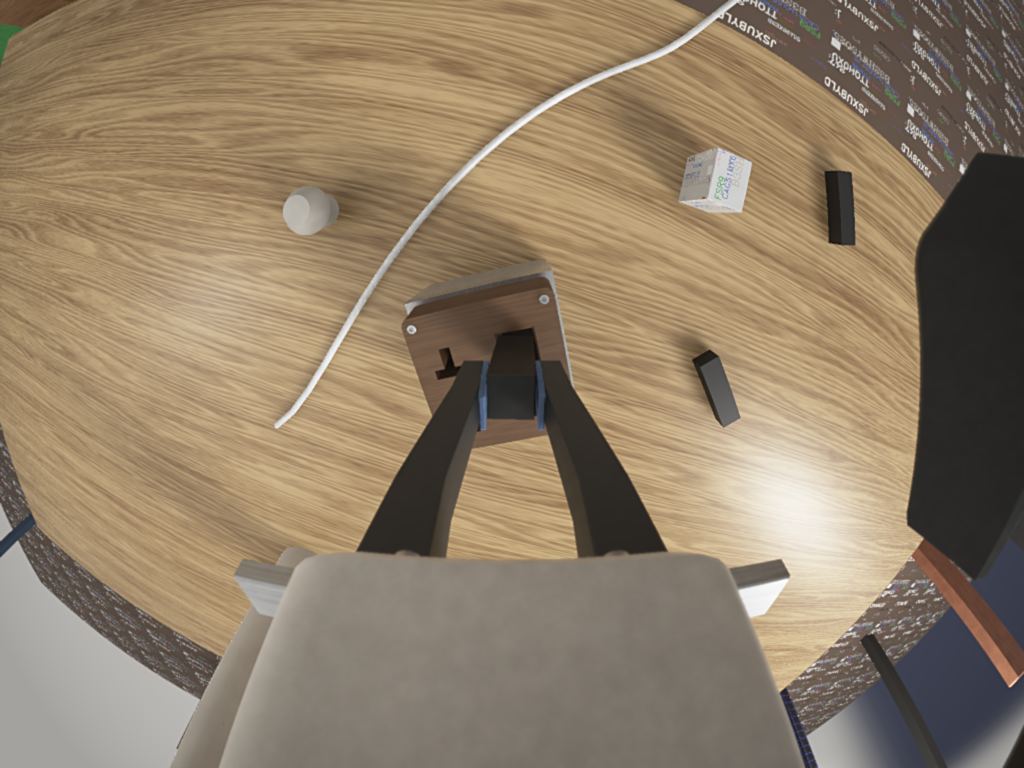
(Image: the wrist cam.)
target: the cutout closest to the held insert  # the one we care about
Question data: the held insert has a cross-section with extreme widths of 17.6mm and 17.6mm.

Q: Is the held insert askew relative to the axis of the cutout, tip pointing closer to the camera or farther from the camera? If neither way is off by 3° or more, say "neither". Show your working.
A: If it were straight, the held insert would be seen about 23° from end-on
It's seen about 15° from end-on
Its tail end leans 23 - 15 = 8° closer to the camera, so its tip points farther from the camera
Answer: farther
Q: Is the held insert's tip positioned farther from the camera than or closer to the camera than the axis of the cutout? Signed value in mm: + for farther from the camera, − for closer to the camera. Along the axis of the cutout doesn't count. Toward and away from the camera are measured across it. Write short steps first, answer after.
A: Tip at [515, 352], cutout at [518, 348]
Gap along the axis ≈ 5.1 mm
Pushed straight in, it lands at [515, 348]
Its miss has a component of 0.7 px farther from the camera
Scale that way ≈ 1.8 px/mm
Offset = 0.7 / 1.8 = 0.4 mm
Answer: 0.4
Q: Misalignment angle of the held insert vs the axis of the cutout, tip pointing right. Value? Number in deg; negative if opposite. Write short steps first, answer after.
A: Tip at [515, 352]
50 mm back along its center line: [512, 386]
If it were straight, that would be at [517, 402]
The difference has a component of 4.5 px left
At about 2.55 px/mm, that's 4.5 / 2.55 = 1.8 mm
Its tail end leans asin(1.8 / 50) = 2° that way, so its tip points right
Answer: 2
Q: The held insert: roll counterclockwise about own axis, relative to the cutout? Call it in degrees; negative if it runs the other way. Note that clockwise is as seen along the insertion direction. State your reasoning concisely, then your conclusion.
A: Across its tip, its midline runs from [498, 352] to [533, 352]
Matched to the cutout, that would run from [498, 356] to [533, 349]
So it's rolled about 13° clockwise
Answer: -13
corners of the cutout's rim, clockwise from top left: [496, 335], [532, 327], [539, 360], [504, 367]
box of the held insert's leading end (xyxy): [498, 335, 533, 369]
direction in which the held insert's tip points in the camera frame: [0.04, -0.33, 0.94]
